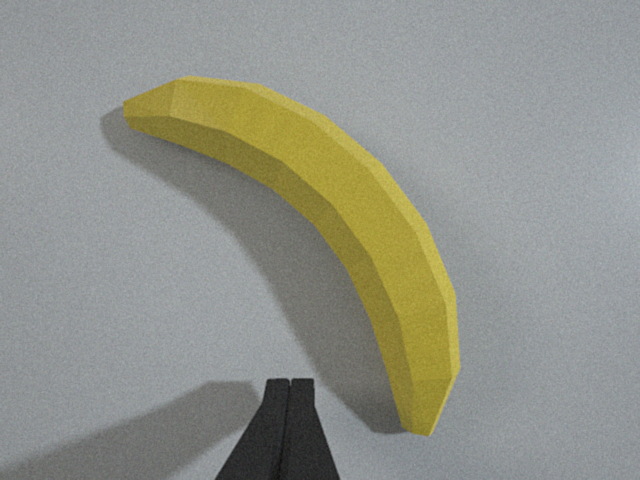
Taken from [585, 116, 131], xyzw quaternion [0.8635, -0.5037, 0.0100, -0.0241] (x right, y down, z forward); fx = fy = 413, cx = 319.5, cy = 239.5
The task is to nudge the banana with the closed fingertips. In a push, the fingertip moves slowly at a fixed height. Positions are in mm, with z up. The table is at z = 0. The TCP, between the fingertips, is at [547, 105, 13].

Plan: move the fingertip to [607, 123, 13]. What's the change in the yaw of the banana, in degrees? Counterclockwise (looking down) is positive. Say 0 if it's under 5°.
19
